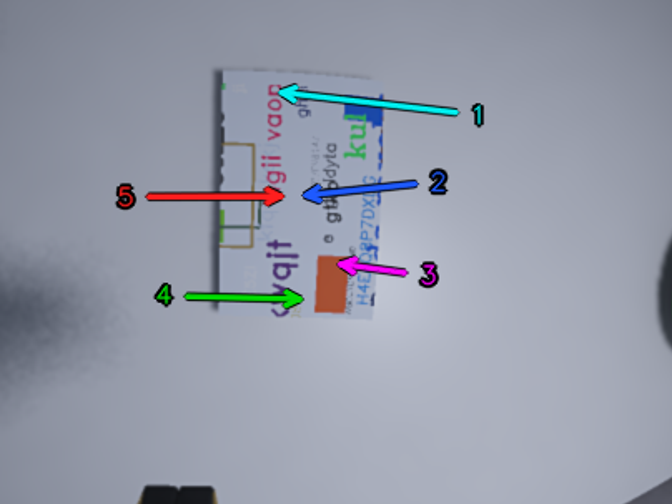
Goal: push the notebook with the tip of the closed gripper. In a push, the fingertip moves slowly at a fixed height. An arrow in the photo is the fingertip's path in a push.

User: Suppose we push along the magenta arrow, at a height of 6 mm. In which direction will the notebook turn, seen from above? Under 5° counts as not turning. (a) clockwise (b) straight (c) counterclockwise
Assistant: a
